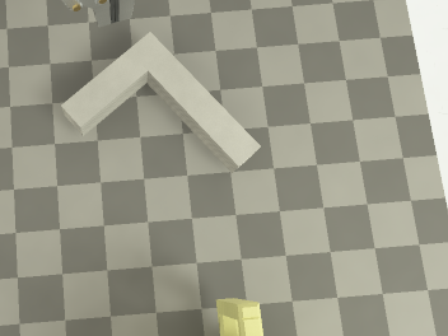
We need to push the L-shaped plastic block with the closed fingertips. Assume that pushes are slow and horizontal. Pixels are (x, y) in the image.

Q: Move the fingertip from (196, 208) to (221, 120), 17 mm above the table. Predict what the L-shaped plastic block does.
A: It slides, and turns counterclockwise by about 25° (seen from above).
